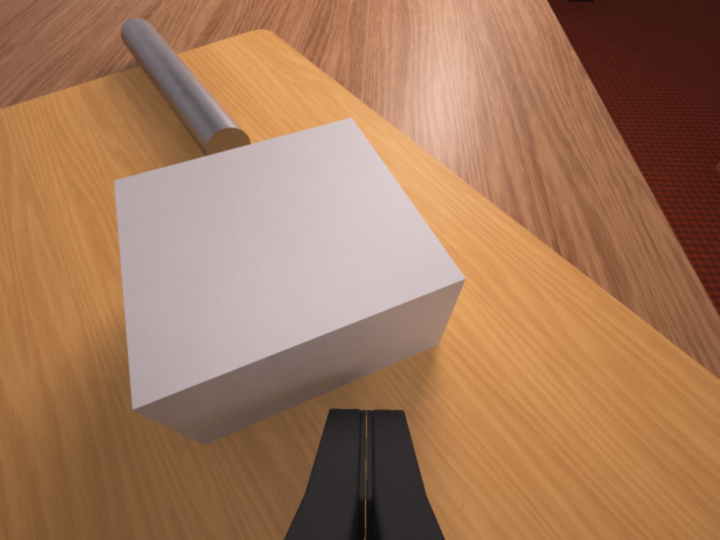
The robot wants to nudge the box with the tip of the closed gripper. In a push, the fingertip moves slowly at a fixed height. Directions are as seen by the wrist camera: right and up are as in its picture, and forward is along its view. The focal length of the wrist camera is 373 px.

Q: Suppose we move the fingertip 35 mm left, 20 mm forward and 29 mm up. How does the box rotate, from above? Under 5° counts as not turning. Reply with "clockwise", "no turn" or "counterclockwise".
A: clockwise
